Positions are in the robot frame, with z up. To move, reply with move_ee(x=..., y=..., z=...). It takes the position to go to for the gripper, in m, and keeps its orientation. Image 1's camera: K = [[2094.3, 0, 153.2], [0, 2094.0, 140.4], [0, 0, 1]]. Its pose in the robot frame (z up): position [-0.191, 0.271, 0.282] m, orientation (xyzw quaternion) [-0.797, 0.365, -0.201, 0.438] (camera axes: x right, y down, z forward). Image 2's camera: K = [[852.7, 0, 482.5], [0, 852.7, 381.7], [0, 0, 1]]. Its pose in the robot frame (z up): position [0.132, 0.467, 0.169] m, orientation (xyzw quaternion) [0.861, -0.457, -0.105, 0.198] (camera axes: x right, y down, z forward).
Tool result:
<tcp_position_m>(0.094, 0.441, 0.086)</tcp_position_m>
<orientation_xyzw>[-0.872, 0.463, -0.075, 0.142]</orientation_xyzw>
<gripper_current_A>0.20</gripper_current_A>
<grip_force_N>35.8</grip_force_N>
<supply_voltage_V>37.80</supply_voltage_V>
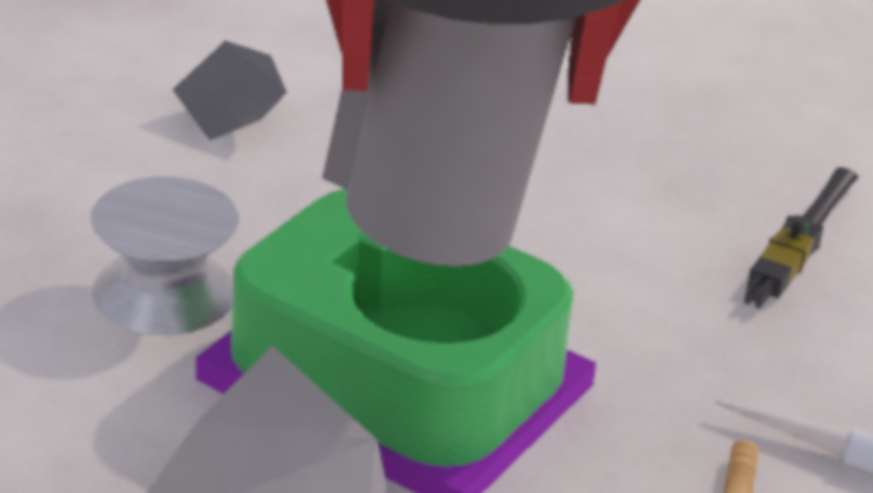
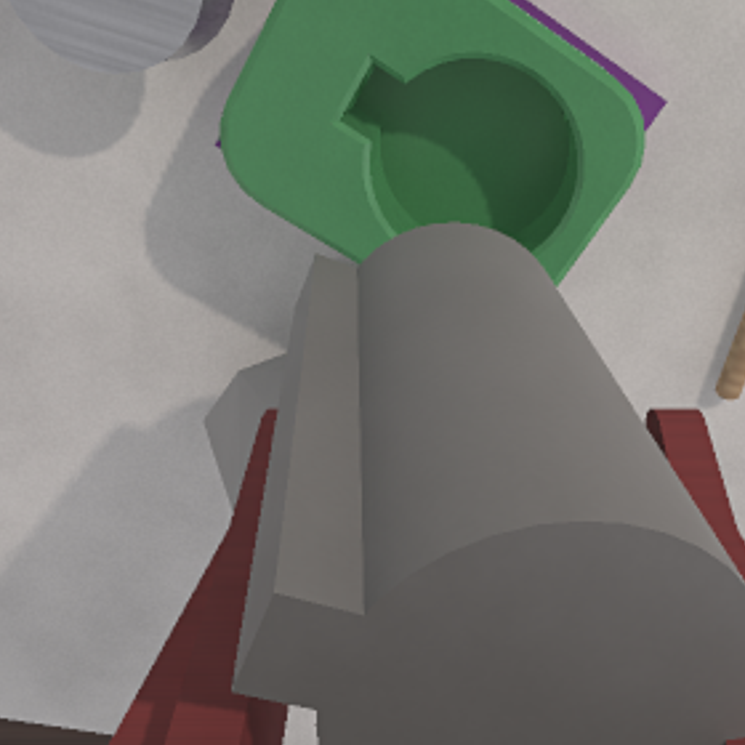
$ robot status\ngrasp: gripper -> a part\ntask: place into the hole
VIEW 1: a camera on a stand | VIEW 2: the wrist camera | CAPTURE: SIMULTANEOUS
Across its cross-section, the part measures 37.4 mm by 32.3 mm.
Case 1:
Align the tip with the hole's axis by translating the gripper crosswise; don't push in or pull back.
move_ee(x=0.110, y=0.448, z=0.086)
